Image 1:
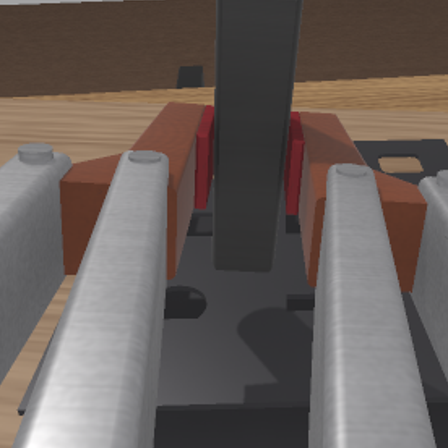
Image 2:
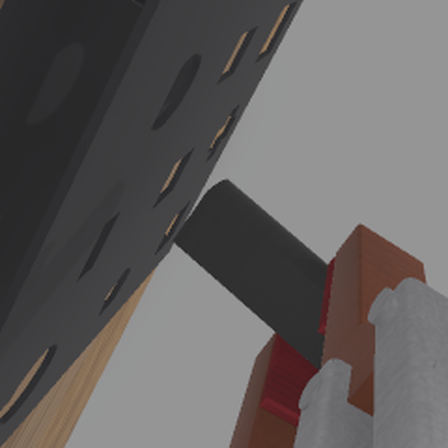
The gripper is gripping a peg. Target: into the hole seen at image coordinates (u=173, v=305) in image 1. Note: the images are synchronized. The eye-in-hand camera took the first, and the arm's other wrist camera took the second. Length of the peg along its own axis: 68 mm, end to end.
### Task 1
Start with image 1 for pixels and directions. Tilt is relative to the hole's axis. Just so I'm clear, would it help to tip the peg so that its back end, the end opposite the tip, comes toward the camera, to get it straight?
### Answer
No
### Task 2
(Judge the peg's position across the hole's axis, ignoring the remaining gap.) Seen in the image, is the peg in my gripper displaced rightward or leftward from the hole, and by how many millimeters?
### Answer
Rightward, 17.9 mm
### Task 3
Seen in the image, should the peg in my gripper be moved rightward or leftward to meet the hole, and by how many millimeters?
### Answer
Leftward, 17.9 mm
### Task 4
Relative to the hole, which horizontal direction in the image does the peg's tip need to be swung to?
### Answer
Right
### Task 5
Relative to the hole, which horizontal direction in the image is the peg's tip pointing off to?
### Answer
Left
